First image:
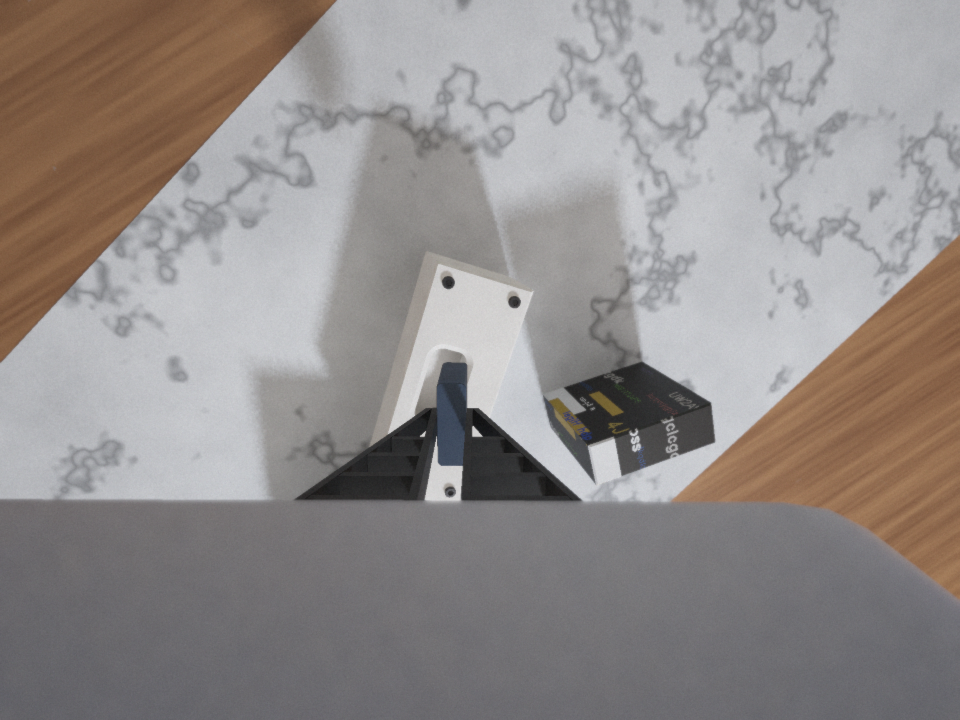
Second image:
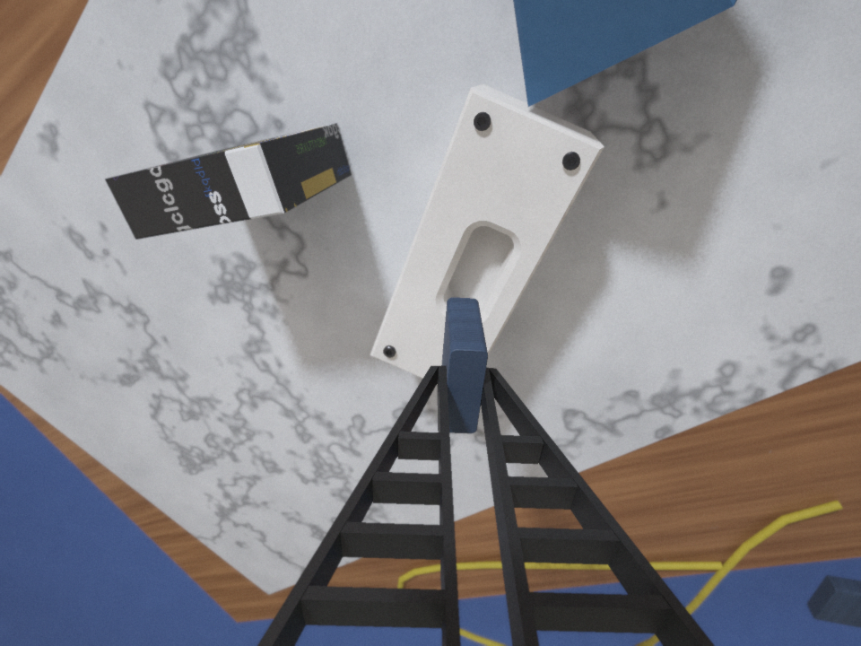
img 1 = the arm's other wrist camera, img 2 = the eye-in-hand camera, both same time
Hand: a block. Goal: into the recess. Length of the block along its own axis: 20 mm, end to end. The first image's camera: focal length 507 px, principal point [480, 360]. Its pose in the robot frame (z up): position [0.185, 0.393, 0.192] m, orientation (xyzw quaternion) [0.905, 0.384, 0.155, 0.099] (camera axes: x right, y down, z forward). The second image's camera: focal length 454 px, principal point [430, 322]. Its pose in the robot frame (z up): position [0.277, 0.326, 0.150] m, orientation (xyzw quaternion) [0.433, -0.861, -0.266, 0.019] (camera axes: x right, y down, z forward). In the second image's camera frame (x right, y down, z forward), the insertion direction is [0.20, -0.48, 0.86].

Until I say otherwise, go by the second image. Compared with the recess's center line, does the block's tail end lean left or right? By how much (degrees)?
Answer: 12° right

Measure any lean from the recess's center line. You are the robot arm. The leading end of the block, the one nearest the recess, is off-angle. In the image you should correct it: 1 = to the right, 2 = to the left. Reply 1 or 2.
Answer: 1

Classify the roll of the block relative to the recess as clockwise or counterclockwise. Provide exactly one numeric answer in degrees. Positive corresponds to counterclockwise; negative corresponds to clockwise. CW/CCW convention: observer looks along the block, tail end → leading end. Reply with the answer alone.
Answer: 17

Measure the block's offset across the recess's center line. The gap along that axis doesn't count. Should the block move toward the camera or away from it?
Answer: toward
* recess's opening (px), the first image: [441, 389]
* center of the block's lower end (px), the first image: [455, 399]
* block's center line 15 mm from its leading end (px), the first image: [452, 417]
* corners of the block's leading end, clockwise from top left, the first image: [441, 362], [467, 362], [467, 435], [442, 434]
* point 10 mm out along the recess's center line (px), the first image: [445, 400]
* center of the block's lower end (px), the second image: [458, 337]
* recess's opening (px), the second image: [476, 276]
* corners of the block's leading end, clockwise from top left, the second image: [447, 296], [479, 298], [469, 374], [440, 373]
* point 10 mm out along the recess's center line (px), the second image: [472, 291]
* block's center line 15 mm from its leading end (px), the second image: [462, 377]
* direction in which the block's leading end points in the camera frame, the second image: [0.00, -0.54, 0.84]
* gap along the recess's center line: 24.2 mm
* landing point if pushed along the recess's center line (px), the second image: [471, 295]
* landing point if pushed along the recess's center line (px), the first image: [443, 372]

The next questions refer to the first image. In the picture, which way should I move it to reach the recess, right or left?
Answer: left

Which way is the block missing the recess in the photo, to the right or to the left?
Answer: It's missing it to the right.

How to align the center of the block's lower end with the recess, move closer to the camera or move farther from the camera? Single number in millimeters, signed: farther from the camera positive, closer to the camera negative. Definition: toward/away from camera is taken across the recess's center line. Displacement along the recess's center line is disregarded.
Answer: 5.4

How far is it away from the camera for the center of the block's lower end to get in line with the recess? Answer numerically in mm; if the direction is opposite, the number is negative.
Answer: 5.4
